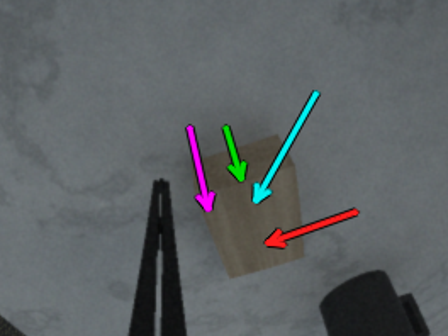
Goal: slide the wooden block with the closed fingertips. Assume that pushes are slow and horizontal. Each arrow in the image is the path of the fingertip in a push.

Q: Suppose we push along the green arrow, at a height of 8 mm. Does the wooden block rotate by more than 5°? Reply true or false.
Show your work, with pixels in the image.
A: The push goes from [225, 127] to [241, 178].
In the image, it goes mostly down.
The center of mass is at [253, 214]. Projected to the push's height, it's at [251, 207].
The push's line passes through the center of mass.
Pushing down, through the center of mass, slides it with almost no turn.
Answer: false
